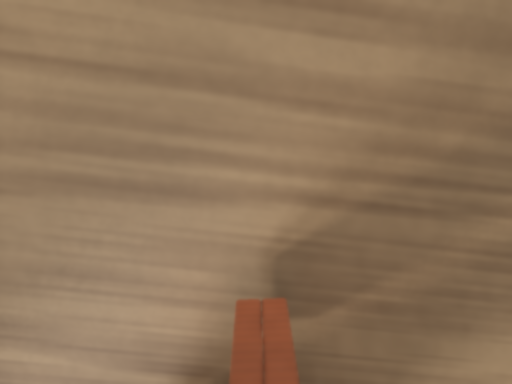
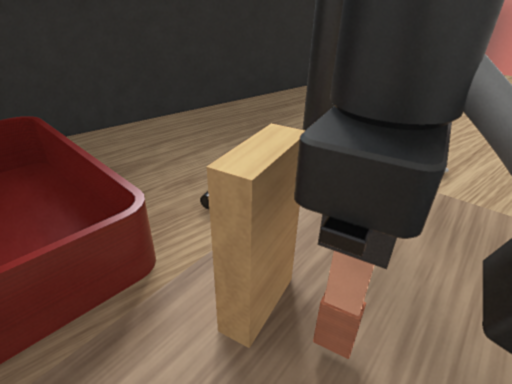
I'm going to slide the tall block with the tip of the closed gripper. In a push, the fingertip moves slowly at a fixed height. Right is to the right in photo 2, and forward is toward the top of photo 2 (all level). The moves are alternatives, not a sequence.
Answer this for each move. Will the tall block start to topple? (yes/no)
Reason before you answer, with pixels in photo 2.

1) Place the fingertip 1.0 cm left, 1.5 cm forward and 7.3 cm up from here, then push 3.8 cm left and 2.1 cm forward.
Center of mass: [260, 237]
Path: [330, 227] to [254, 203]
The push is 8.3 cm up, and the edge of the base is 1.2 cm past the center of mass.
Tipping takes table friction over about 0.1, and most tables have more.
Answer: yes

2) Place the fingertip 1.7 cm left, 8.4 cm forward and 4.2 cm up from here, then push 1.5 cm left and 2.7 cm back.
Center of mass: [260, 237]
Path: [296, 203] to [278, 225]
The push is 5.1 cm up, and the edge of the base is 3.2 cm past the center of mass.
Tipping takes table friction over about 0.6, and most tables have less.
Answer: no
